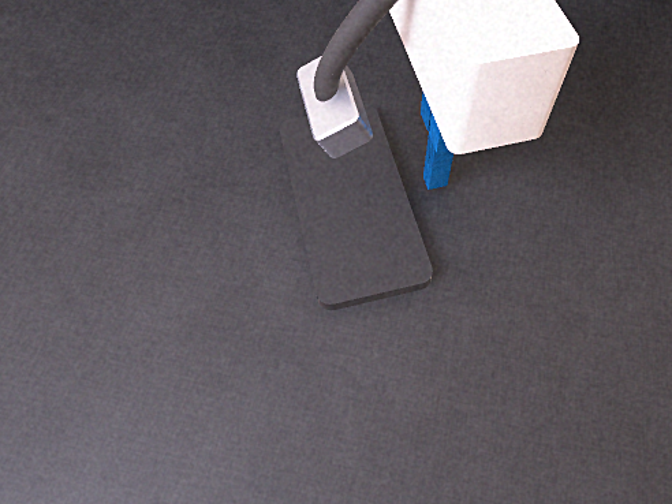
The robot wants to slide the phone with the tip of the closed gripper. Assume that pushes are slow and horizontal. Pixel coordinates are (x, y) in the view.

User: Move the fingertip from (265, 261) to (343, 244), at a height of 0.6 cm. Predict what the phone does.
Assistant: It slides, and turns counterclockwise by about 15° (seen from above).
